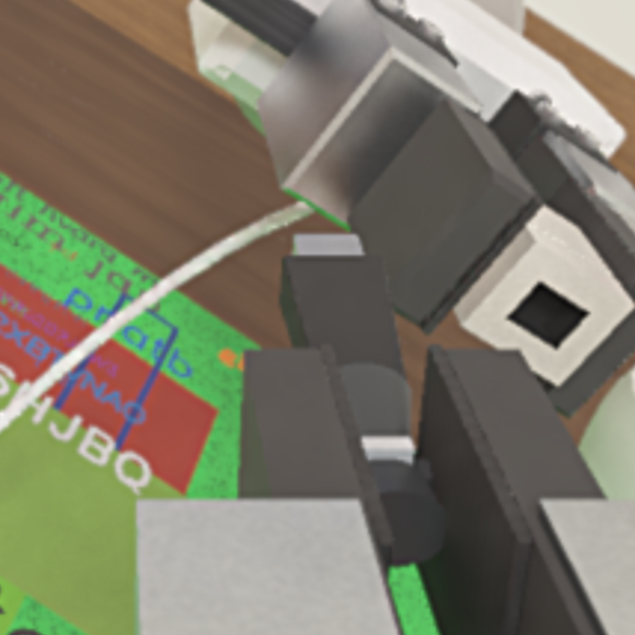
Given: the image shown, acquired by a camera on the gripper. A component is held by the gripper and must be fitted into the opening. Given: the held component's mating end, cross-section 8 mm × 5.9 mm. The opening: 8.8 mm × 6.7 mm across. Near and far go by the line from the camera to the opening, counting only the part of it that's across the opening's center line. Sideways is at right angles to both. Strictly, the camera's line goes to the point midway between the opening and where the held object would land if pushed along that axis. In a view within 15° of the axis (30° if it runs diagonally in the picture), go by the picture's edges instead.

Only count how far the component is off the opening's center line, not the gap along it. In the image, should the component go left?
No

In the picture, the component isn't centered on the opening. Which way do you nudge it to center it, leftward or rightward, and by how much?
Rightward, 22 mm

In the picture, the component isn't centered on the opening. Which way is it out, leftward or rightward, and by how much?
Leftward, 22 mm

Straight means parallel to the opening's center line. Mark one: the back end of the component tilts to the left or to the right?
left

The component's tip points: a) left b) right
b

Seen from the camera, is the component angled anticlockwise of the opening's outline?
Yes

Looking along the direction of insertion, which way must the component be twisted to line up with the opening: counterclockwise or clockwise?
clockwise

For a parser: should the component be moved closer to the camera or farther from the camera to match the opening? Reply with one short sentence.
It should be moved farther from the camera.

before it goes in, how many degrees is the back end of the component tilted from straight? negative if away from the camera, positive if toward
-3°
